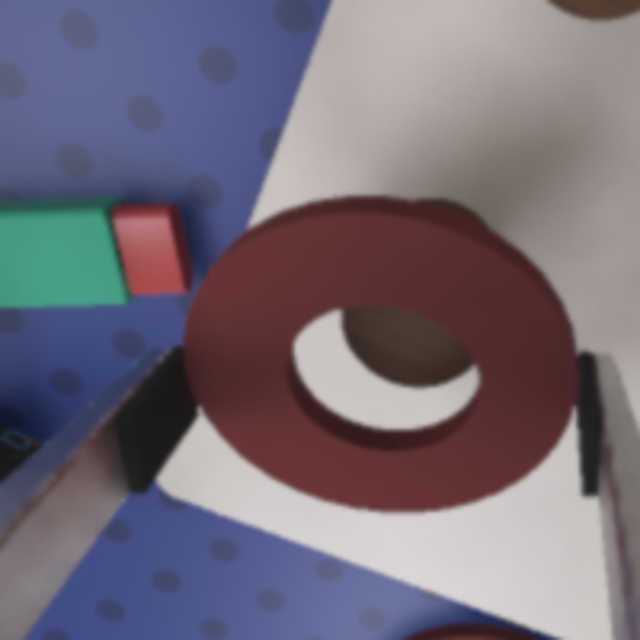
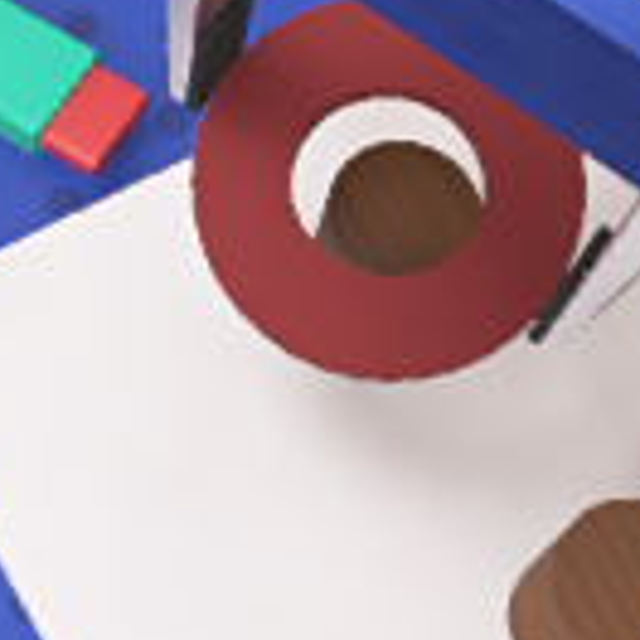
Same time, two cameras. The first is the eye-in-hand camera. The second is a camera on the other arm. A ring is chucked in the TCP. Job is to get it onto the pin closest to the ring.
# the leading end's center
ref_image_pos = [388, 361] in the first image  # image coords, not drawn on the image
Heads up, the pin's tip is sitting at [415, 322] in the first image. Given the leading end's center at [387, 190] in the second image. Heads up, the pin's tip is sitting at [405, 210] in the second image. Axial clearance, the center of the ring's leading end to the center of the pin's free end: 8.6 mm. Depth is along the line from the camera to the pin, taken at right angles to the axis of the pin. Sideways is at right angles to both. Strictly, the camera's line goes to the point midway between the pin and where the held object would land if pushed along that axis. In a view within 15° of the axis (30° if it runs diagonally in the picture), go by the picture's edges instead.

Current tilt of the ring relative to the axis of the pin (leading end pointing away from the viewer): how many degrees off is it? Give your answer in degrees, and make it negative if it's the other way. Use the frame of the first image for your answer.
-12
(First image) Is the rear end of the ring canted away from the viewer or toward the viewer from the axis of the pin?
away
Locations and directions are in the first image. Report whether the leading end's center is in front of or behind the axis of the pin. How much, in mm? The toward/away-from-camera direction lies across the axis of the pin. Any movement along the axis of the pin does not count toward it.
3.8 mm behind
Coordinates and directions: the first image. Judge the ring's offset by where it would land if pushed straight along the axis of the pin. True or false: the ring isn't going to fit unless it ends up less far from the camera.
True
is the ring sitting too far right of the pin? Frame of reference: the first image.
no
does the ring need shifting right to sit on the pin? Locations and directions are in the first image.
yes
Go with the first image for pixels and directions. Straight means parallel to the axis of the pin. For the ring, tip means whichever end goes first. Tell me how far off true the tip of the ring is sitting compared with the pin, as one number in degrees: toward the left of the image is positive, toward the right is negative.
4°
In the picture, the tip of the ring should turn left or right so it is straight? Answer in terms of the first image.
right
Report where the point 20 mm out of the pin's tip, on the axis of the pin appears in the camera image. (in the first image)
[397, 379]
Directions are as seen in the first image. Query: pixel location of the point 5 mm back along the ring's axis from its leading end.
[384, 382]
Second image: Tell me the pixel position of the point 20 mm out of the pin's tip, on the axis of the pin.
[429, 156]
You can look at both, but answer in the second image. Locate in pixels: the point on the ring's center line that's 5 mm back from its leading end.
[389, 181]
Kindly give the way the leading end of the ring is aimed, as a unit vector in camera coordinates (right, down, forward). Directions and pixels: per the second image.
[0.10, 0.04, 0.99]
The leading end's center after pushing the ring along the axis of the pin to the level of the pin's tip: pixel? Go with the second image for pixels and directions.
[378, 212]
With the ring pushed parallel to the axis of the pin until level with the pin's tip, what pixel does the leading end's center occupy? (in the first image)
[397, 338]
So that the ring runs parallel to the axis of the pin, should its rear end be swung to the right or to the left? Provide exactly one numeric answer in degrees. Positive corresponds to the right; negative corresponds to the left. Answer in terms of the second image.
3
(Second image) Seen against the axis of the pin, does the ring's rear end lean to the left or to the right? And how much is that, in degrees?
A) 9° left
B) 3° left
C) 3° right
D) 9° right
B
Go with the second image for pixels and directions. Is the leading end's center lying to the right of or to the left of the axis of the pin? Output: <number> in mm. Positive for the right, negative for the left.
-3.8
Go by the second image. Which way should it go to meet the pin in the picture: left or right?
Right
